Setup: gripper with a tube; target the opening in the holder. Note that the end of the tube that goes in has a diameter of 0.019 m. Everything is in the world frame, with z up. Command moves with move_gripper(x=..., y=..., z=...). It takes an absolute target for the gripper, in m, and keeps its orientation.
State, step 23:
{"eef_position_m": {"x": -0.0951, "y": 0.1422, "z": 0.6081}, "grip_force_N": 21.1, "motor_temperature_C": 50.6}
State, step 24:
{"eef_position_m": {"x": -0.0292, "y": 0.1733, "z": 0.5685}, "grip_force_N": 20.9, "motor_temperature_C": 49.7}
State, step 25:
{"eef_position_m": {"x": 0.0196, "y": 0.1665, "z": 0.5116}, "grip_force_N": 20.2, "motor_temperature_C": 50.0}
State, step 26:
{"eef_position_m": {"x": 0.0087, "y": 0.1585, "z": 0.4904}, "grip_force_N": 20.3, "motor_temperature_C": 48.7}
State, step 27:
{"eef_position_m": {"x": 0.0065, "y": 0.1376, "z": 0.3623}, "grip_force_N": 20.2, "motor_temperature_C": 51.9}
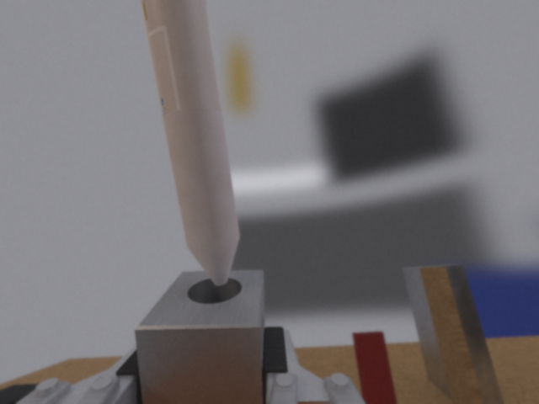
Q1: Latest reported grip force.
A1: 20.2 N

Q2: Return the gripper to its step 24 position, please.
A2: move_gripper(x=-0.0292, y=0.1733, z=0.5685)

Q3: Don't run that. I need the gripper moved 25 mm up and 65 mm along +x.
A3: move_gripper(x=0.0715, y=0.1376, z=0.3873)
